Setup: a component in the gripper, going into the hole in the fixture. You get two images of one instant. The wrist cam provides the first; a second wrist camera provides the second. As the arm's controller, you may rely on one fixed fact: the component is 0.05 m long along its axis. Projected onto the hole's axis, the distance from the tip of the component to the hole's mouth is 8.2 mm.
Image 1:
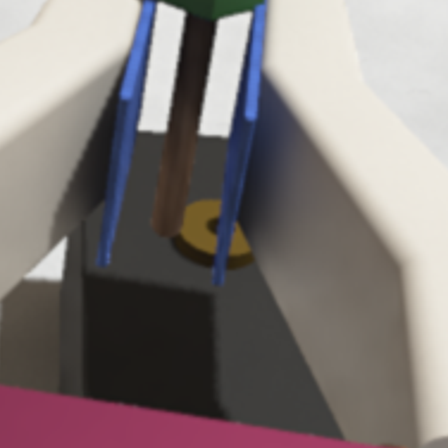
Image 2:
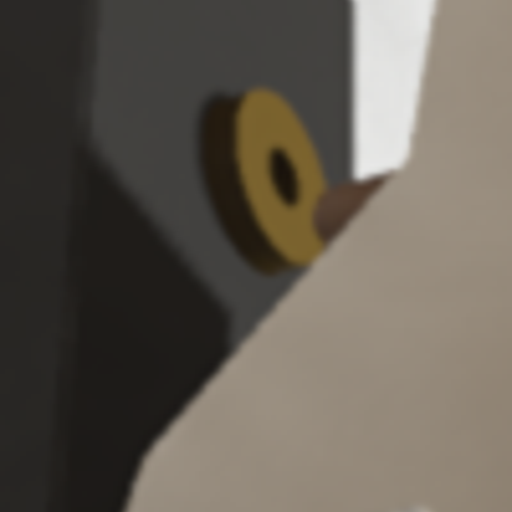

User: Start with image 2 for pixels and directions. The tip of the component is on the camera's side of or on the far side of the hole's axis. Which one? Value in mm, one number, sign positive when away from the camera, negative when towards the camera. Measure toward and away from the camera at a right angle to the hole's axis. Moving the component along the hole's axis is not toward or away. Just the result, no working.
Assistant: -15.4
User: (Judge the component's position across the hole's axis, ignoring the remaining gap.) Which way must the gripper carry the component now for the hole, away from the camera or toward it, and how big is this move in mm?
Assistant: Away from the camera, 15.4 mm.
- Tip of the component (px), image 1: (165,233)
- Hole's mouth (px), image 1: (220,226)
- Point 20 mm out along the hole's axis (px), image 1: (243,110)
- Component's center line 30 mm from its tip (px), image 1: (197,41)
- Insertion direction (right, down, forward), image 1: [-0.16, 0.86, 0.48]
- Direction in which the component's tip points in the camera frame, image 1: [-0.15, 0.85, 0.51]
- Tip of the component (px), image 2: (317,225)
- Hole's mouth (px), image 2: (283,176)
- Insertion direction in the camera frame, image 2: [-0.91, 0.30, 0.28]
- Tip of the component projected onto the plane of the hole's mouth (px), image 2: (201,261)
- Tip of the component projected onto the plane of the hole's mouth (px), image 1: (157,282)
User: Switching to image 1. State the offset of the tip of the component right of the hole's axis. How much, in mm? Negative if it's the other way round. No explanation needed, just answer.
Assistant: -7.2
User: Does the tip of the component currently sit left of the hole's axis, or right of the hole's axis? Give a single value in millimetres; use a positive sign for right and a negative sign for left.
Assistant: -7.2
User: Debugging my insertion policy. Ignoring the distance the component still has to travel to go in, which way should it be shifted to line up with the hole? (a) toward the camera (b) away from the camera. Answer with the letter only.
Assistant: b
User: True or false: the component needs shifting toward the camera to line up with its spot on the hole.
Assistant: False
